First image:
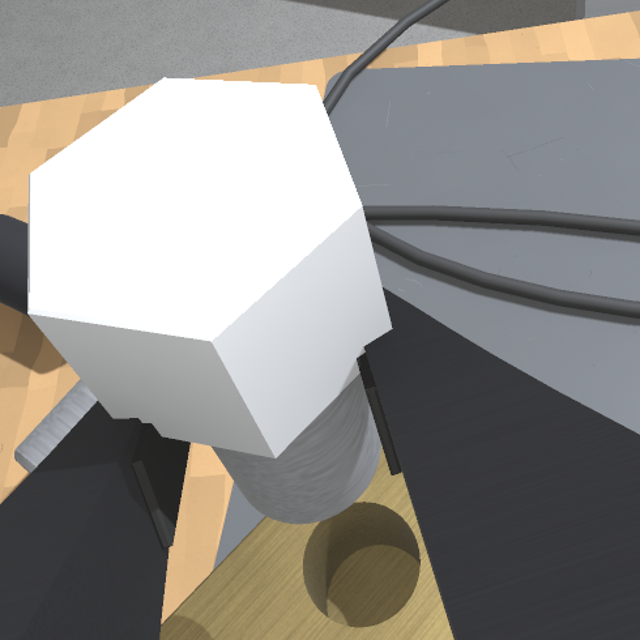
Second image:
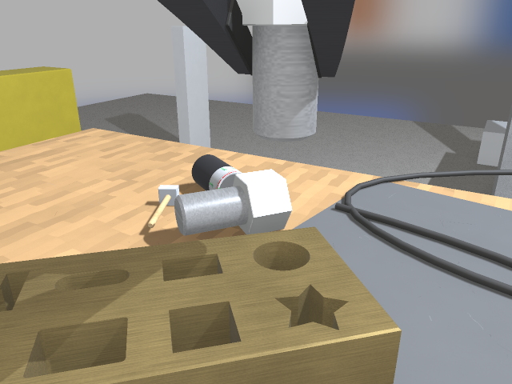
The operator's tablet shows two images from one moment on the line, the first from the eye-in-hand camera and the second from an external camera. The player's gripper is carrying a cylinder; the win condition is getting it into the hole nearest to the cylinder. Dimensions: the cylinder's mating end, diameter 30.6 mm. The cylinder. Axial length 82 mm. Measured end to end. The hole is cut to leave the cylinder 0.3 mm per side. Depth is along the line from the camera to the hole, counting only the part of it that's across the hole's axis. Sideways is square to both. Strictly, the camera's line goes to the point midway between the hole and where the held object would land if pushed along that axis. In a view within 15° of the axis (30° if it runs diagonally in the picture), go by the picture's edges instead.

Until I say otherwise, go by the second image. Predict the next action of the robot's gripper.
It's lined up and straight, so guide it straight in.
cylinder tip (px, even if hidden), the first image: (308, 451)
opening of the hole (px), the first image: (360, 561)
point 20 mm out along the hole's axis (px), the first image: (348, 534)
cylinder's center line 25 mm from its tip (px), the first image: (280, 392)
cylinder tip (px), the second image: (284, 134)
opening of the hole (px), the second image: (281, 255)
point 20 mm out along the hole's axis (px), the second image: (282, 222)
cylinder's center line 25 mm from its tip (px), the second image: (285, 81)
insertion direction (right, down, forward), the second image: [0.00, 0.93, 0.38]
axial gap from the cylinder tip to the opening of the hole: 67.8 mm
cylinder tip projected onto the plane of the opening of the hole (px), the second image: (281, 255)
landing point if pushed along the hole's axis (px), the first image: (361, 561)
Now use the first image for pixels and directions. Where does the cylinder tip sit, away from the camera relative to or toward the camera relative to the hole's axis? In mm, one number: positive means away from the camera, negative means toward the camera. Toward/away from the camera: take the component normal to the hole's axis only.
0.0
